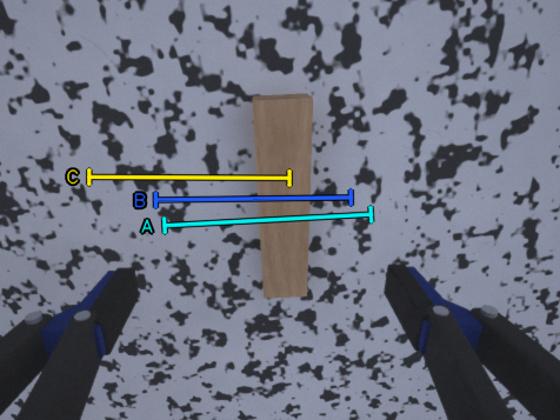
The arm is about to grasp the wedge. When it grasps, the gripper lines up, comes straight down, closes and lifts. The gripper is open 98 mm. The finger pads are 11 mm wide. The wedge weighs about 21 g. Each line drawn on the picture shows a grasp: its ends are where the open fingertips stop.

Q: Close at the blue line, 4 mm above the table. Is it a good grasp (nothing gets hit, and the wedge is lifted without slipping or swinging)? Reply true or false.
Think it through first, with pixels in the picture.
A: Open fingertips: [155, 200] and [350, 197]
Way in: clear.
The fingers overlap it by 11 mm from their tips.
Width at the pads: 25 mm
Once gripped, the pads press on it about 5° from head-on.
Weight: about 21 g
Center of mass: [282, 184], 8 mm horizontally from the middle of where it's gripped
The pads can hold that.
Answer: true
